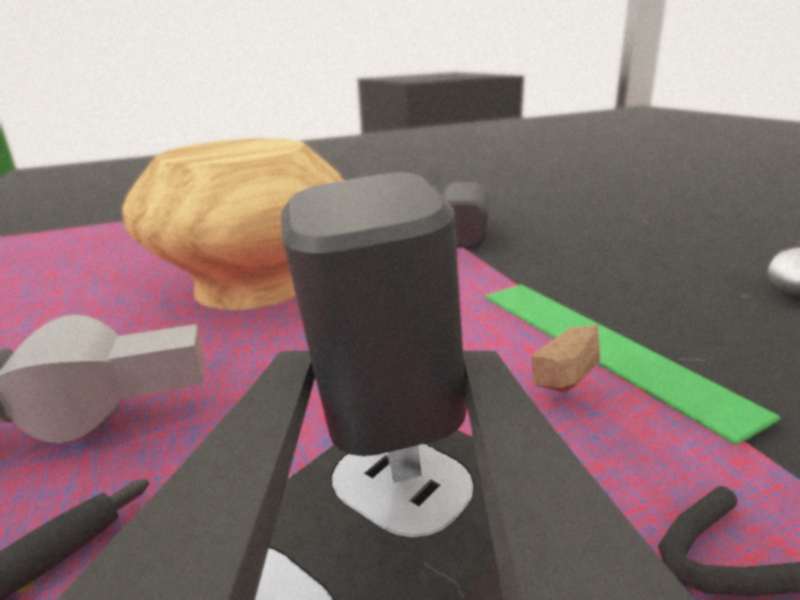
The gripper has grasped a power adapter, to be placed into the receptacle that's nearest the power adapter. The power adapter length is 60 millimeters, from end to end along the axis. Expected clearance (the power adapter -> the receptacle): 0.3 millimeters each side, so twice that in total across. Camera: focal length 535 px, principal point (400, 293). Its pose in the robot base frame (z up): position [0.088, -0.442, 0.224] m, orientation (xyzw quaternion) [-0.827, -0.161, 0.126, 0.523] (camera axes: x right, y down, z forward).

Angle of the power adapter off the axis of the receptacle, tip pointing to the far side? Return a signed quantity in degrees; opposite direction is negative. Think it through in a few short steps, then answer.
If it were straight, the power adapter would be seen about 48° from end-on
It's seen about 43° from end-on
Its top leans 48 - 43 = 5° to the near side, so its tip points to the far side
Answer: 5

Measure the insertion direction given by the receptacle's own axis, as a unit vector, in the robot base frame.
[0.00, 0.00, -1.00]

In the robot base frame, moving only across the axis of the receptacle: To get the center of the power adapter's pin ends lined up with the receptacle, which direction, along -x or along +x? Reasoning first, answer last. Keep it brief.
Move right ≈ -0.2 mm, along [0.90, 0.43, 0.00]
Move to the far side ≈ -5.8 mm, along [-0.43, 0.90, 0.00]
x: -0.2 × 0.9 + -5.8 × -0.43 = 2.3 mm
Answer: +x

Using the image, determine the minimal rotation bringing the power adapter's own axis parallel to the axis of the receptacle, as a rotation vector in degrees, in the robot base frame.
[-6, 1, 0]

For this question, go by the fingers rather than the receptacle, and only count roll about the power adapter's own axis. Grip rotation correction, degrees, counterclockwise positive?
-12°

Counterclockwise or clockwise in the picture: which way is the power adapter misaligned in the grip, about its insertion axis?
counterclockwise

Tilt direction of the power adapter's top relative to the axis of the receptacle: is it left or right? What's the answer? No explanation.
left

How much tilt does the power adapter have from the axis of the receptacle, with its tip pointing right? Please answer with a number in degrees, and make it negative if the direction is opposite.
4

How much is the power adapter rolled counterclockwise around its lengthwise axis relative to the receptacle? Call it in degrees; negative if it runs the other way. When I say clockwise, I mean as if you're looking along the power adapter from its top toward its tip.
-39

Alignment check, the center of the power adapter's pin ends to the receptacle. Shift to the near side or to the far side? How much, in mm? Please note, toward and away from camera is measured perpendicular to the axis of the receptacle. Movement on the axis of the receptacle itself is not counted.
near side, 5.8 mm

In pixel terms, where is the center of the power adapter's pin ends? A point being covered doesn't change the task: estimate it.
(401, 456)

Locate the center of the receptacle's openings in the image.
(401, 478)

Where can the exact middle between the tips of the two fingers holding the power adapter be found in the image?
(388, 360)

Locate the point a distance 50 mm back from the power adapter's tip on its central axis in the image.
(370, 256)

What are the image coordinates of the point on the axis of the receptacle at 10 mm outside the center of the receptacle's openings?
(399, 442)

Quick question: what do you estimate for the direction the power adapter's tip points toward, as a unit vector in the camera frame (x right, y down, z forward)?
[0.11, 0.86, 0.50]

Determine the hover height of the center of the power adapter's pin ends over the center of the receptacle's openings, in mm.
1.1 mm

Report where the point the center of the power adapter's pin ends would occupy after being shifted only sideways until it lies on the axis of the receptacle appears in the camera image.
(401, 475)

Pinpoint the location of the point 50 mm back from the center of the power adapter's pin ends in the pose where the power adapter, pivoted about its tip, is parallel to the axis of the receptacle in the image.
(389, 245)

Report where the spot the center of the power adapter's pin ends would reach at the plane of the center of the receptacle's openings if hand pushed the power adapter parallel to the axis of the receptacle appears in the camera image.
(401, 459)
